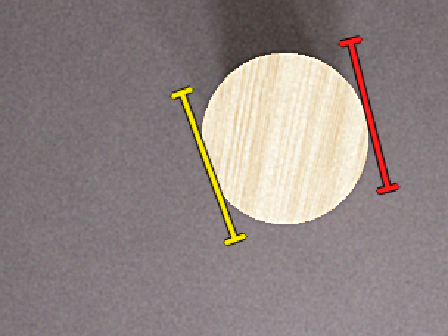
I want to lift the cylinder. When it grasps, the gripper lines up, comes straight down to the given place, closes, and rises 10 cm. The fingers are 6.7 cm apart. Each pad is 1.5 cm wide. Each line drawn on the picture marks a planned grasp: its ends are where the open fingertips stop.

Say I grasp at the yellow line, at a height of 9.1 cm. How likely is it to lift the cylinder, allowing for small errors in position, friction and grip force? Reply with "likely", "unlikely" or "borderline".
unlikely
